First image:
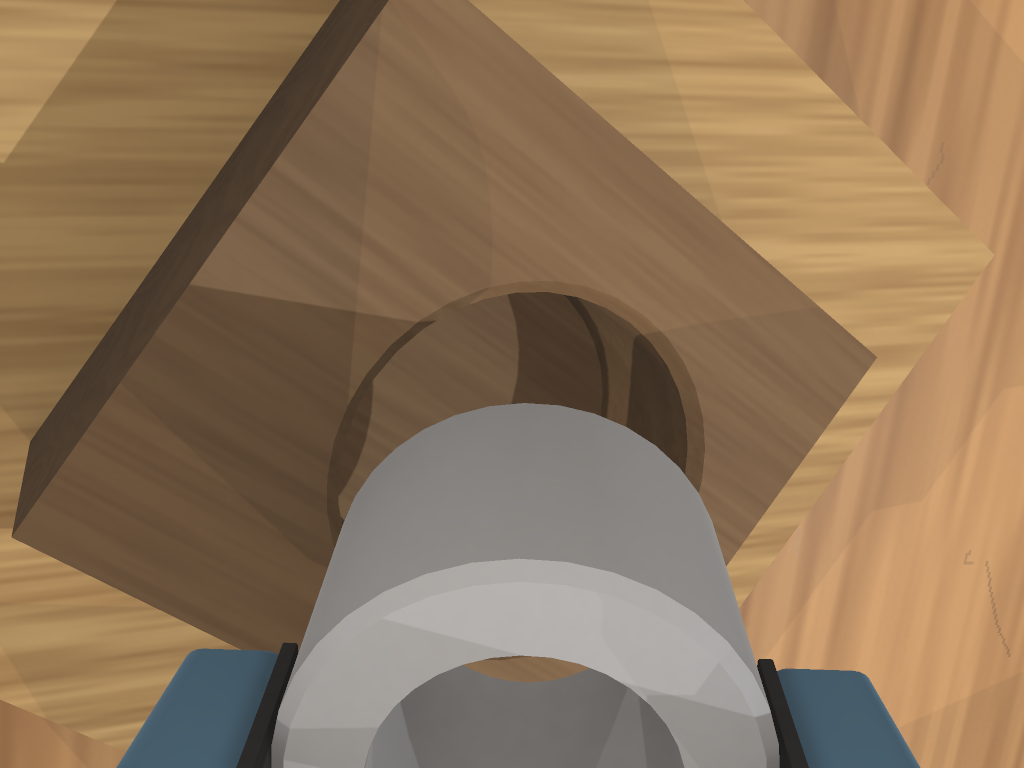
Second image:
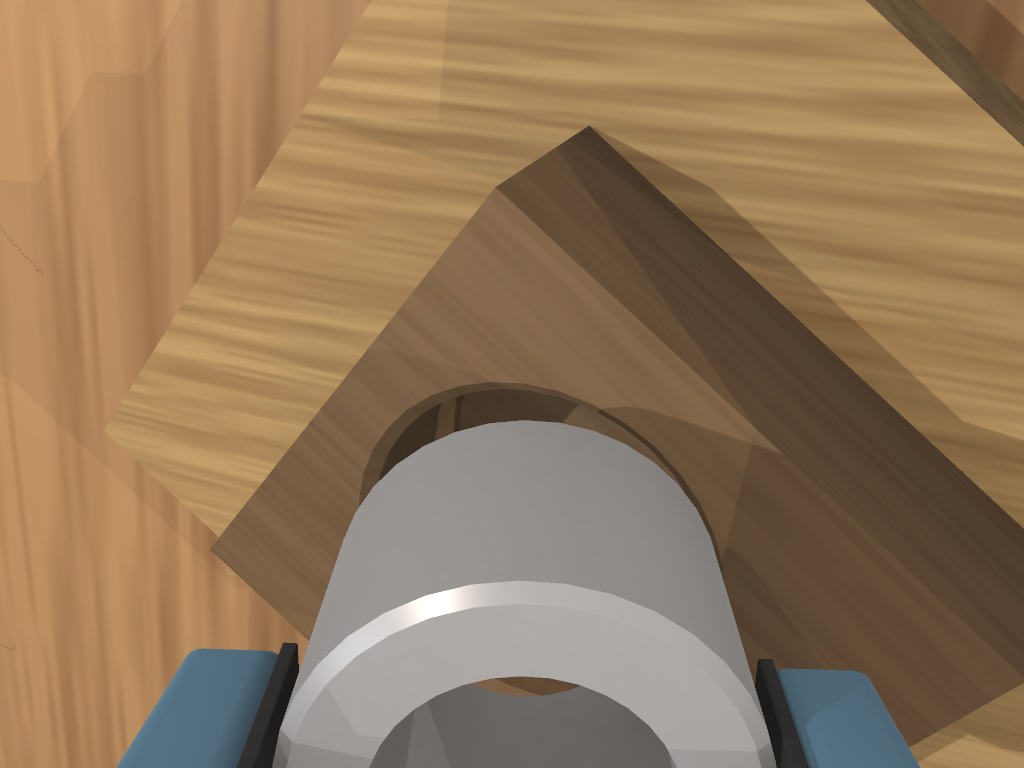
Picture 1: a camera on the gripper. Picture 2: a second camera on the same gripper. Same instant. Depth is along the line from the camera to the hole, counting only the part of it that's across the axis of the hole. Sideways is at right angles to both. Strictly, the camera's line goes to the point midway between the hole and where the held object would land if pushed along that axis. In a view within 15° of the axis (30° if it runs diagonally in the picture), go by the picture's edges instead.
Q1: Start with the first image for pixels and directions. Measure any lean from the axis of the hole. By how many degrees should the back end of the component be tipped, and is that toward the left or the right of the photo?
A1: 21°, toward the right.

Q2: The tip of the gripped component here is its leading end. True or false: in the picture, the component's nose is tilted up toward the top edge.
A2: True

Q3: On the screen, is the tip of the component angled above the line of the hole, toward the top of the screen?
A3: Yes

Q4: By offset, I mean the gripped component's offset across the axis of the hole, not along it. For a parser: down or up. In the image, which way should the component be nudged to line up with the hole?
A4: up

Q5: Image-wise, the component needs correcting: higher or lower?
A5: Higher

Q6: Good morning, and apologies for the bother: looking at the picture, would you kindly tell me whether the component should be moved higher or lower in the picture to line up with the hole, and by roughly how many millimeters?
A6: Higher, by 5 mm

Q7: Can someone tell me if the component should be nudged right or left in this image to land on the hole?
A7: It should be nudged right.

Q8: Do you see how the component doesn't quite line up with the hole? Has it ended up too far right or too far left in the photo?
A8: It's ended up too far left.

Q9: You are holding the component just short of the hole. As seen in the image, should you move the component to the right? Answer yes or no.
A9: Yes
